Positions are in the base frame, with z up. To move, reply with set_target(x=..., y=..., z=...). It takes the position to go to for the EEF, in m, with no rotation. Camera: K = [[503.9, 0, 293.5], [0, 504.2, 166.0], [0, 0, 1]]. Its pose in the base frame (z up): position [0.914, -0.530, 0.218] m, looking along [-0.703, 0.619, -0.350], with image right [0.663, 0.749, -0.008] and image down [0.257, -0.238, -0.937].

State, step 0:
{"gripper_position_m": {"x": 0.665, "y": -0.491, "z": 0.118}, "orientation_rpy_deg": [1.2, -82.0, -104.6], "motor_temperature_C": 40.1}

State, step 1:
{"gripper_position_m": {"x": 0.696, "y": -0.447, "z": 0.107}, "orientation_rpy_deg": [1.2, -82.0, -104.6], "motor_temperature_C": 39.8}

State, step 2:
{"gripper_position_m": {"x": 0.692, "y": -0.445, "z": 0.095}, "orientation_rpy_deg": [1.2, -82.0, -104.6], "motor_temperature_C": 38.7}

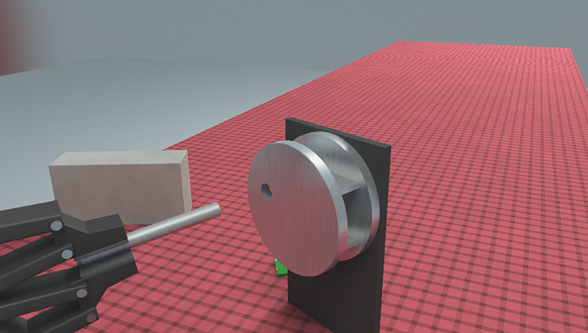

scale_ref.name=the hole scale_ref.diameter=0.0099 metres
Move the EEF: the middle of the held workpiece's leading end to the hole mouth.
set_target(x=0.691, y=-0.411, z=0.095)

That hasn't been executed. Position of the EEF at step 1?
{"x": 0.696, "y": -0.447, "z": 0.107}
